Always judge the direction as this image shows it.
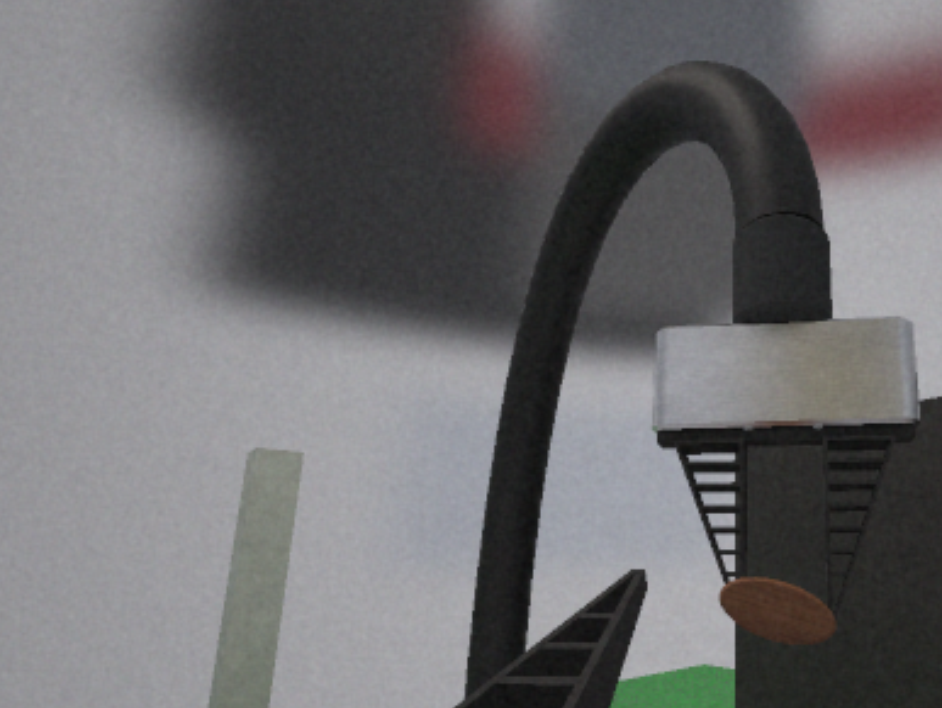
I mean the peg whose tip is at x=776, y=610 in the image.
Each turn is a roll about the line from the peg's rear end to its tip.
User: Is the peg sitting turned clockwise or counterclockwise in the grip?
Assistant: clockwise
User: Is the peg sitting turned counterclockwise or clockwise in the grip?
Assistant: clockwise
